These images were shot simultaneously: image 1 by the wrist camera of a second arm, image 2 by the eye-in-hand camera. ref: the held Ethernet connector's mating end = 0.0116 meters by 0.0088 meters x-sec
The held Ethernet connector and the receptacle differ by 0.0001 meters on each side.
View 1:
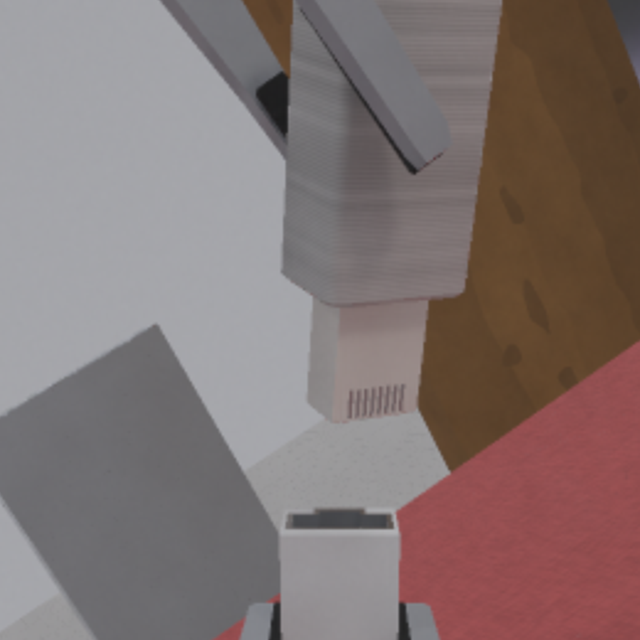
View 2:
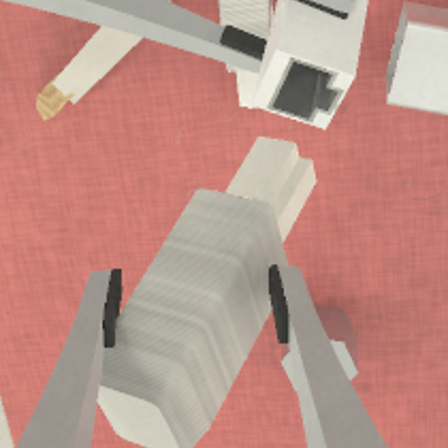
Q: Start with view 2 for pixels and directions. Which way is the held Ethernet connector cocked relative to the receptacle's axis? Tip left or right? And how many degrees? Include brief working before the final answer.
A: Tip at [284, 163]
50 mm back along its center line: [139, 416]
If it were straight, that would be at [225, 442]
The difference has a component of 89.8 px left
At about 7.26 px/mm, that's 89.8 / 7.26 = 12.4 mm
Its rear end leans asin(12.4 / 50) = 14° that way, so its tip points right
Final answer: right, 14°
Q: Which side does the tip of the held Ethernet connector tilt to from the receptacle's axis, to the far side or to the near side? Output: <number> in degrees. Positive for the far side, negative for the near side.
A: -2
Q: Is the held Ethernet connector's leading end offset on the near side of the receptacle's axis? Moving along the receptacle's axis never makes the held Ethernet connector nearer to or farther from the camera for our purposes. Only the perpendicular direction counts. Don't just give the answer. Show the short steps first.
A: View 2: tip at [284, 163], receptacle at [301, 91]
View 1: tip at [361, 408], receptacle at [339, 521]
Let g be the gap along the axis, d the offset away from view 2's camera, and s the offset to the right in view 2
s ≈ -0.4 mm
In view 2 it looks 12.0 mm out along the axis: 0.72 g + 0.69 d = 12.0
In view 1 it looks 2.6 mm across the axis (right is positive): 0.98 d - 0.18 s = 2.6
Solving: g = 14.2 mm, d = 2.6 mm
Final answer: no
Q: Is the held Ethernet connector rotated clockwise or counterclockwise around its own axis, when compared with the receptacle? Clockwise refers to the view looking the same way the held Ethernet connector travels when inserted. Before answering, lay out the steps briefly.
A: Across its tip, its midline runs from [260, 159] to [308, 168]
Matched to the receptacle, that would run from [260, 150] to [307, 176]
So it's rolled about 29° counterclockwise
Final answer: counterclockwise
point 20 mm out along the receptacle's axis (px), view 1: [339, 359]
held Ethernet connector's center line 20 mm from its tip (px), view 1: [375, 241]
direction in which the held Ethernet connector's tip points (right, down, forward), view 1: [-0.07, 0.85, 0.52]
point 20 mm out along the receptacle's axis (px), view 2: [282, 182]
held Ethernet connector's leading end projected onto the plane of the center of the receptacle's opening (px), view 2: [297, 101]
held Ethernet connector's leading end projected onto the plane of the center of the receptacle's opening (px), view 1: [360, 521]
